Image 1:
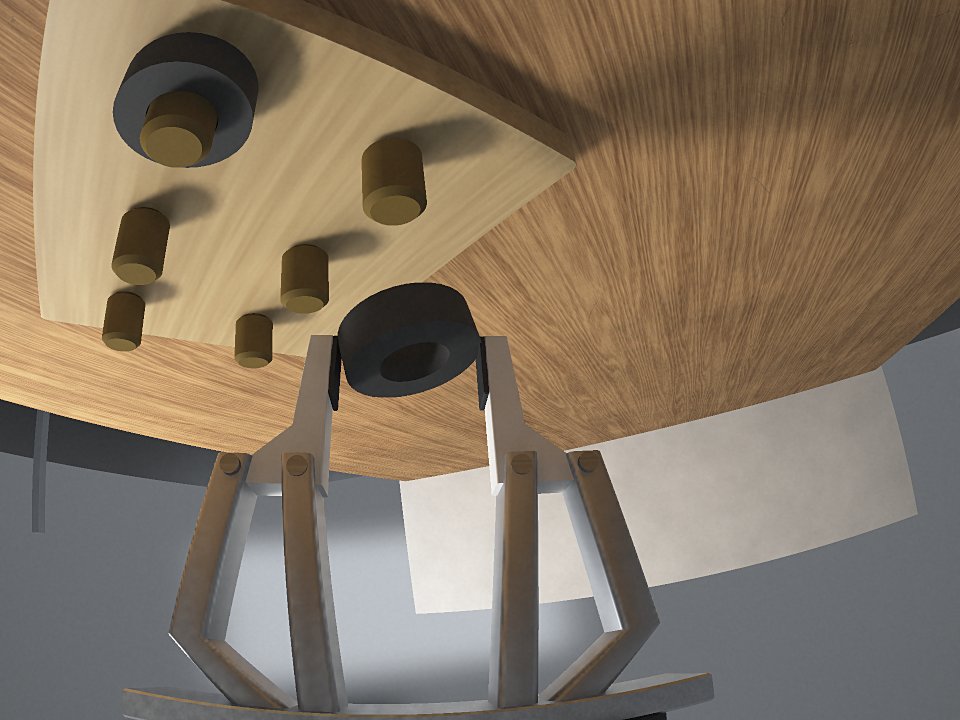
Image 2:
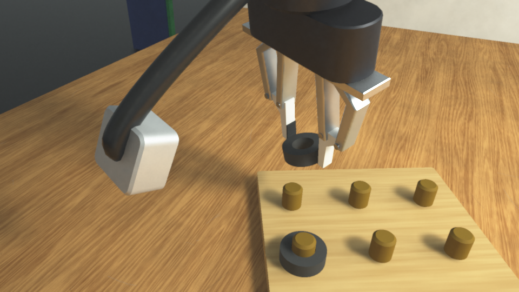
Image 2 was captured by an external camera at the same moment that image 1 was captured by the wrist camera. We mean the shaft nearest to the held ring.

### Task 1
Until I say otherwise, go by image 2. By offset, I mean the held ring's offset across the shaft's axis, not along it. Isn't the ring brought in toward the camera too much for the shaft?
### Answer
No
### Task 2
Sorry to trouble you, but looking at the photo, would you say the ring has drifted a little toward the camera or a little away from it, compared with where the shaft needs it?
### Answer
away
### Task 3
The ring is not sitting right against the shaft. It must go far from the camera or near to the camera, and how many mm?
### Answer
Near to the camera, by 7 mm.
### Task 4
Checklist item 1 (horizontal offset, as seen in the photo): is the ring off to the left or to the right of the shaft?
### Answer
Right
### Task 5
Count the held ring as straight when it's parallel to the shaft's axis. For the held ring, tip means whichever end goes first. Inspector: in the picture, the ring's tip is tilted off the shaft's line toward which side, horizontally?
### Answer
Right
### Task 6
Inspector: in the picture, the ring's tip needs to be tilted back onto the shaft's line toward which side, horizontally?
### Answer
Left
